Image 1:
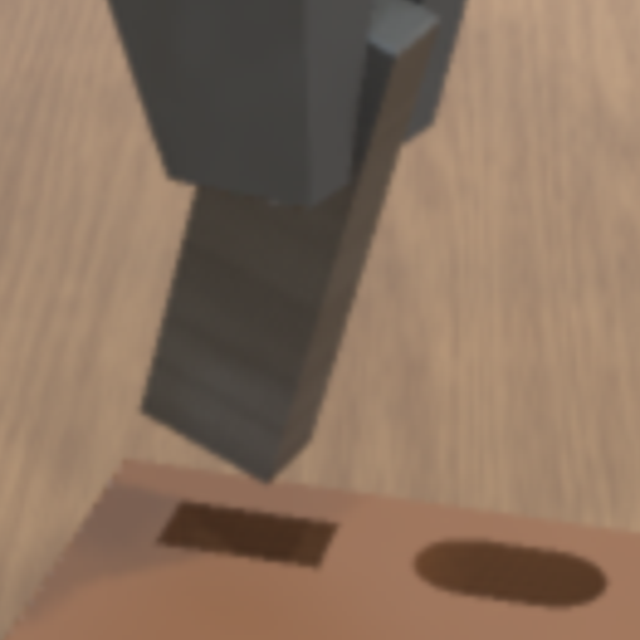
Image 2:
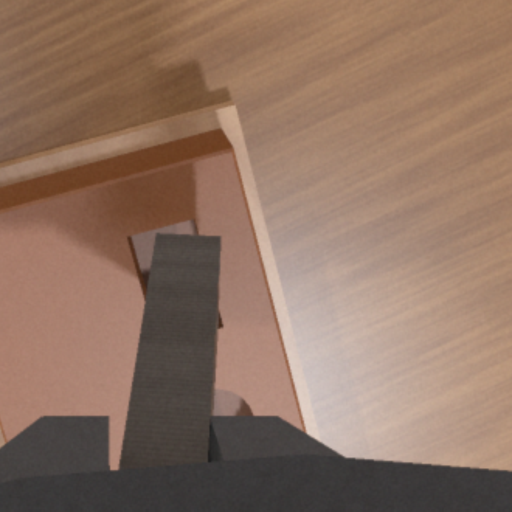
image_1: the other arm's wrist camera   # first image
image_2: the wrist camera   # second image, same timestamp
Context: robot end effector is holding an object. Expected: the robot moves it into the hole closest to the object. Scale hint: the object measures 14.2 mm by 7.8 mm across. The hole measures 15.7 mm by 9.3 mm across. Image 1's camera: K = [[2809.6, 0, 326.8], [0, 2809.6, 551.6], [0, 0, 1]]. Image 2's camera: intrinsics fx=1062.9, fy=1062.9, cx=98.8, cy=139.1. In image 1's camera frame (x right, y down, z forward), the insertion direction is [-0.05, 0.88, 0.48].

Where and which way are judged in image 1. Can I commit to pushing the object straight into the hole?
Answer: Not yet. Tilt the object's rear end 10.6° left and 15.0° to the far side, pivoting on its tip. Twist it 15.0° counterclockwise, as seen from its rear end. Shift the object 3 mm right and 2 mm to the near side. Then guide it straight in.
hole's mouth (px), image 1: (248, 533)
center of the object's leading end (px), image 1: (224, 431)
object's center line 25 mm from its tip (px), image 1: (283, 219)
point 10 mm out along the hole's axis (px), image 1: (251, 437)
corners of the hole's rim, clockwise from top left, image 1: (180, 500), (340, 523), (318, 568), (154, 544)
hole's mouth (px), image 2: (175, 282)
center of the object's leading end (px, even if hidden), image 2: (187, 281)
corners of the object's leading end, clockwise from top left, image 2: (159, 234), (217, 237), (215, 326), (159, 323)
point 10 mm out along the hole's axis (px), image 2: (181, 309)
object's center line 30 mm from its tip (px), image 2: (169, 456)
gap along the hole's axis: 9 mm
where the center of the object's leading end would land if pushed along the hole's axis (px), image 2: (182, 258)
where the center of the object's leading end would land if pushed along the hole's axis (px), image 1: (221, 521)
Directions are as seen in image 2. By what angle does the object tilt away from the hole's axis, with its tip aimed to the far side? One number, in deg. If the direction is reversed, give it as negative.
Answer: -14.5
